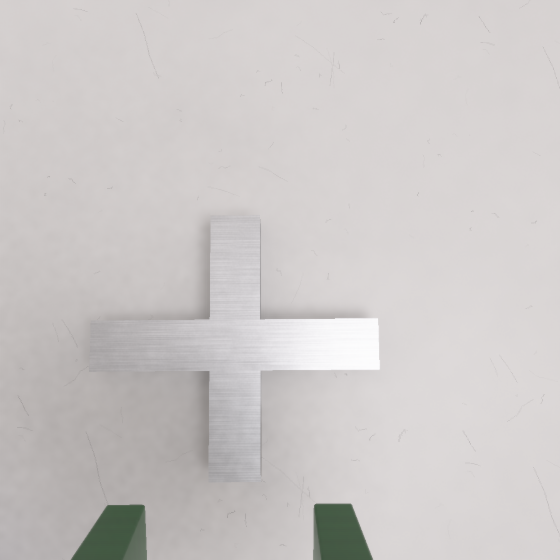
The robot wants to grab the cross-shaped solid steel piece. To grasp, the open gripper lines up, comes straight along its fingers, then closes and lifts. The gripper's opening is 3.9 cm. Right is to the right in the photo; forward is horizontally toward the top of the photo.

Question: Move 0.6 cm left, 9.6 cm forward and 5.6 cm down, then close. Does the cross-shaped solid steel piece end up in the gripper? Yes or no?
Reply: No

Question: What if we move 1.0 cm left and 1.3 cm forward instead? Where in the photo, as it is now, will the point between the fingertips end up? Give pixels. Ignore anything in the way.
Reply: (187, 481)

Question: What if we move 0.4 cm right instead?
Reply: (247, 536)

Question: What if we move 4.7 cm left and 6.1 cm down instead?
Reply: (108, 473)

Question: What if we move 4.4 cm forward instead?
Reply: (231, 349)
